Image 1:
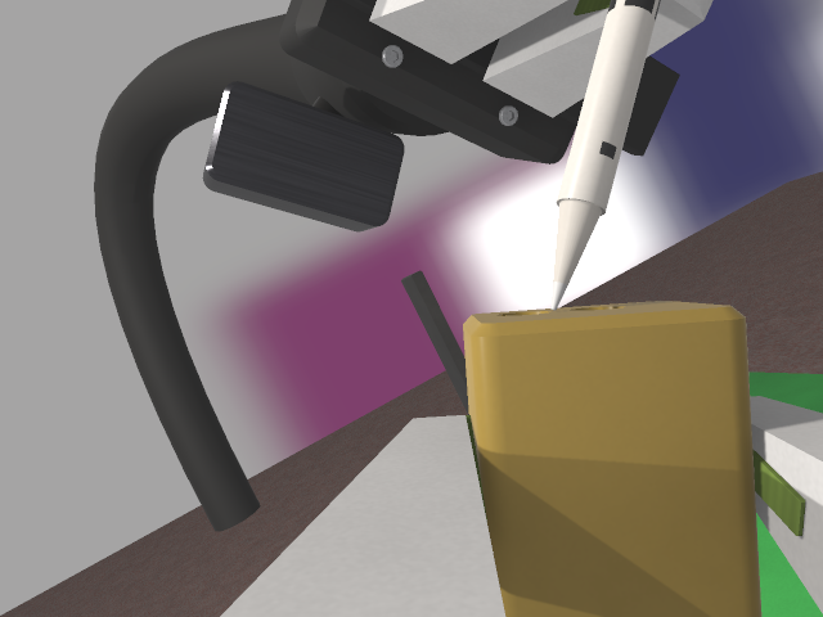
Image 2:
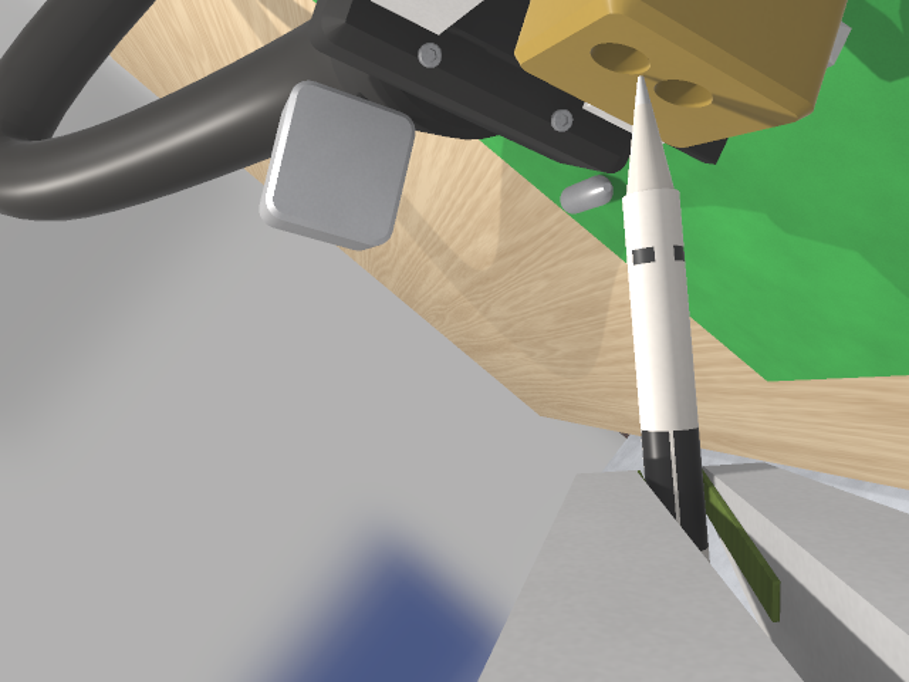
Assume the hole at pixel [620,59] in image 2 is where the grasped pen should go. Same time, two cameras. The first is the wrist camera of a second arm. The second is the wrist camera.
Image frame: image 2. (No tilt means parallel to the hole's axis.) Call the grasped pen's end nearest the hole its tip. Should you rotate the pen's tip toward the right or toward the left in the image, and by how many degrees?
Toward the right, 22°
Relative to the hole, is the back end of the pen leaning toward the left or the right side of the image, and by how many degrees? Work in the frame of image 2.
Toward the right side, 22 degrees
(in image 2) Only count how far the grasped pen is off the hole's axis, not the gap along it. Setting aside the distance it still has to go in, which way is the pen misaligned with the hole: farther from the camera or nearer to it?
Farther
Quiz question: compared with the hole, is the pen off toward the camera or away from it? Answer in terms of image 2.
Away from it
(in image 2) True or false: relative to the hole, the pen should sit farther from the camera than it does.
False
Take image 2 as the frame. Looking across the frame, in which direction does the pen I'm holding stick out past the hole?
To the right.
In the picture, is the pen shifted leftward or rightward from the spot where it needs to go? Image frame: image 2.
It's shifted rightward.
